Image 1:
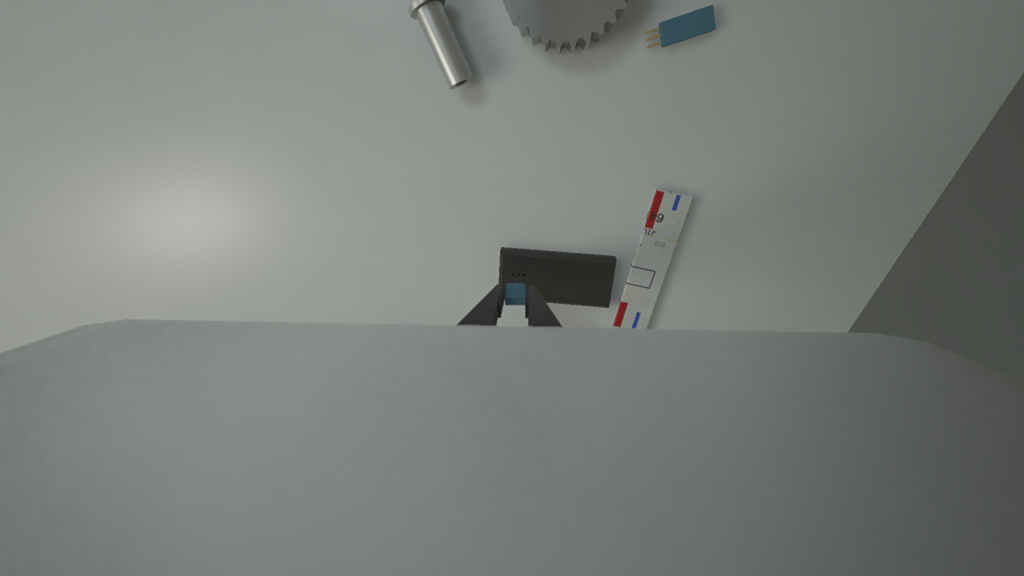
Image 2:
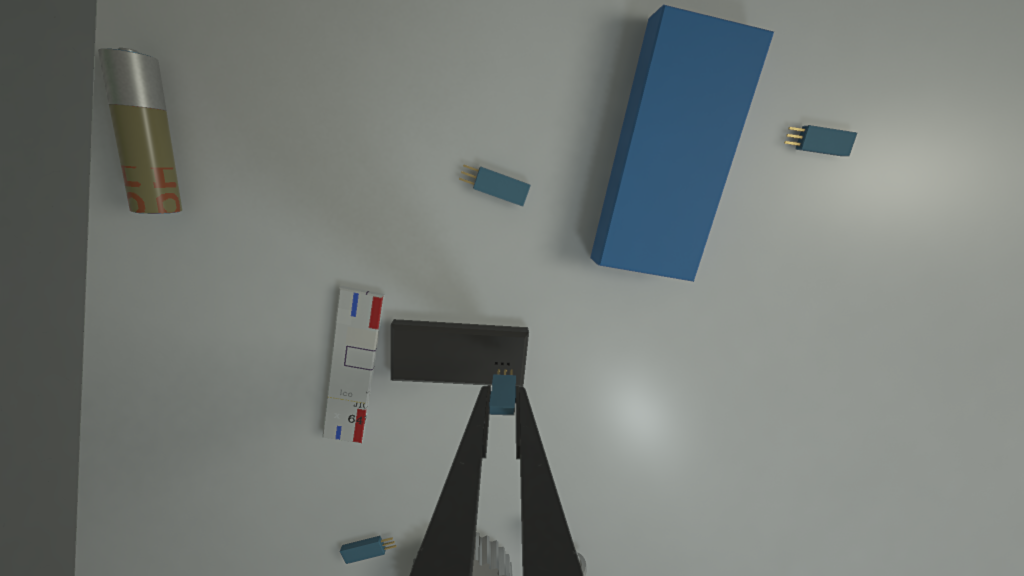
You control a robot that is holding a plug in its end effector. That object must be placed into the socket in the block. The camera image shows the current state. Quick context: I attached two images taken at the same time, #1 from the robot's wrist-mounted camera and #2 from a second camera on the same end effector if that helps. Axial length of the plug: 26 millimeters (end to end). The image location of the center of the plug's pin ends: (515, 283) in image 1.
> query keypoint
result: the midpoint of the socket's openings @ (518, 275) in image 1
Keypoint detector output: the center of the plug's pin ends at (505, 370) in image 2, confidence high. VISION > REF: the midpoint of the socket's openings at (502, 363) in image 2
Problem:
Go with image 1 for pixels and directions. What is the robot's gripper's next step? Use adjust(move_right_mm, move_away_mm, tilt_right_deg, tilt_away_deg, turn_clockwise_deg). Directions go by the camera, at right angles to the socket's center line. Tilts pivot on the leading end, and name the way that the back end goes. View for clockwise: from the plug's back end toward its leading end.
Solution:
adjust(0.6, -1.5, -4, 4, 3)
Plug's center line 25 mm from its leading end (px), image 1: (515, 300)
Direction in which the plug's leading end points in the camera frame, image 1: [0.01, -0.30, 0.95]
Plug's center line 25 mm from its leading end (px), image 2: (502, 409)
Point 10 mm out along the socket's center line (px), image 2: (503, 375)
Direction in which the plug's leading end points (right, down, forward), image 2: [0.03, -0.34, 0.94]
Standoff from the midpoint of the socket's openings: 8.1 mm
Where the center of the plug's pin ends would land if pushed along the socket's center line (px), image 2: (504, 360)
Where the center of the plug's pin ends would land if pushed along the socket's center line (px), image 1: (517, 277)
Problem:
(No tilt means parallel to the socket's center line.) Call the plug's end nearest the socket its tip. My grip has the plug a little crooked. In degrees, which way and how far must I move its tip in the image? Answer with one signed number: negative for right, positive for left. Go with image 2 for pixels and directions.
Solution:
4.8°
